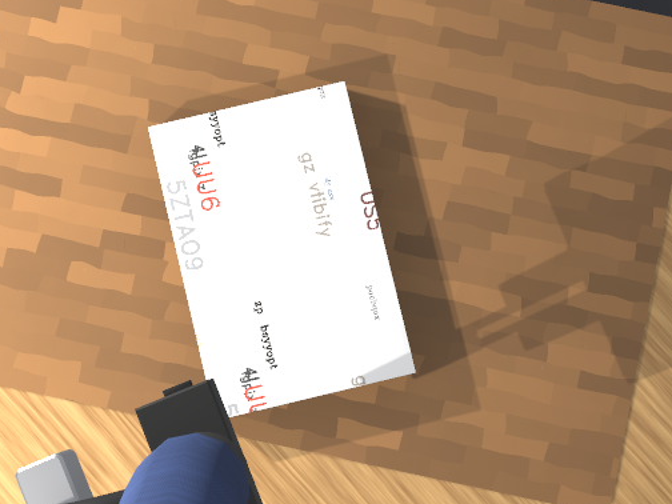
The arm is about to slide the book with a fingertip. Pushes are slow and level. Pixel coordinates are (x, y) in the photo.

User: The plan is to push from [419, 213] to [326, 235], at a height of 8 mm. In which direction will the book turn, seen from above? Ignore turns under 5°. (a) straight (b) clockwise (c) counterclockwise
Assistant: a
